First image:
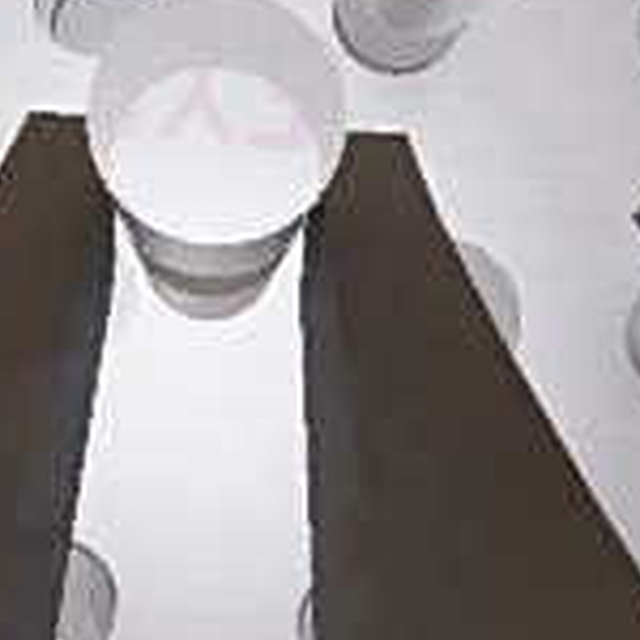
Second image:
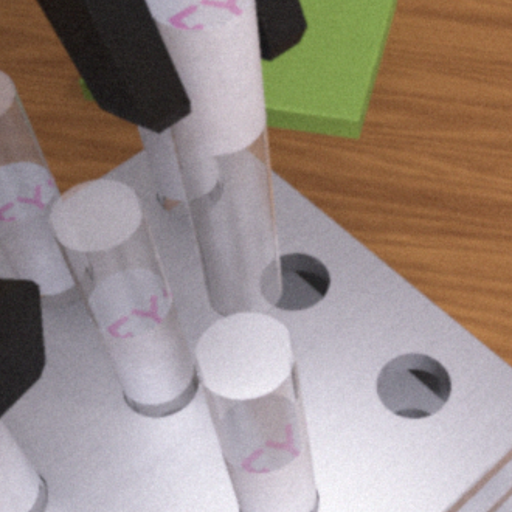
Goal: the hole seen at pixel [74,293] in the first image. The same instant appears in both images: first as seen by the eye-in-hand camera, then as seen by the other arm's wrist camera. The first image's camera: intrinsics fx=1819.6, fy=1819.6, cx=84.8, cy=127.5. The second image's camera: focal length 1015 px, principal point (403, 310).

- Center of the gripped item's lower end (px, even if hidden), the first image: (208, 256)
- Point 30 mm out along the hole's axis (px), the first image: (50, 291)
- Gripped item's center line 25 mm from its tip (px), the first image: (210, 231)
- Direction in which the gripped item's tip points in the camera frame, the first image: [0.06, 0.15, 0.99]
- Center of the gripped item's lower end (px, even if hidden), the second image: (244, 291)
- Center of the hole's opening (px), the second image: (294, 281)
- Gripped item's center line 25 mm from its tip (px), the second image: (230, 201)
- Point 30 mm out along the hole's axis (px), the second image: (280, 176)
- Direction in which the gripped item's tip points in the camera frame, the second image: [-0.05, 0.52, 0.85]
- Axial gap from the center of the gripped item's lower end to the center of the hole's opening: 15.2 mm
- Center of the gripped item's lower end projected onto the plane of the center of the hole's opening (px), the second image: (254, 338)
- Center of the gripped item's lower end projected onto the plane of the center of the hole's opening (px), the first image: (208, 260)
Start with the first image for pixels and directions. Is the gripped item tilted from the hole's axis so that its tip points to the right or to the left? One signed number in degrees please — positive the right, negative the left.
0
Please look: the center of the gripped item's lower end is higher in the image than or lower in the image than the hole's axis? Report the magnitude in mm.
3.5 mm higher
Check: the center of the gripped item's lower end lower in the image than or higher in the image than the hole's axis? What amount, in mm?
3.5 mm higher
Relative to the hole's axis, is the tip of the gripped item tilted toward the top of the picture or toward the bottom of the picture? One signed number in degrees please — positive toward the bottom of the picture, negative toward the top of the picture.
3
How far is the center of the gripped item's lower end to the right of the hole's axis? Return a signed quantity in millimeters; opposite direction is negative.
14.0
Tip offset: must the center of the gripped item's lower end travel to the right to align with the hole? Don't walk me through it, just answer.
No
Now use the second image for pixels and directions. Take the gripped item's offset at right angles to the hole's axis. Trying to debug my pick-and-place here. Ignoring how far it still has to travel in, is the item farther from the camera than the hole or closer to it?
Closer
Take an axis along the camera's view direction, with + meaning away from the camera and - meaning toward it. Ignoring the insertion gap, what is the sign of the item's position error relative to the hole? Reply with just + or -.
-
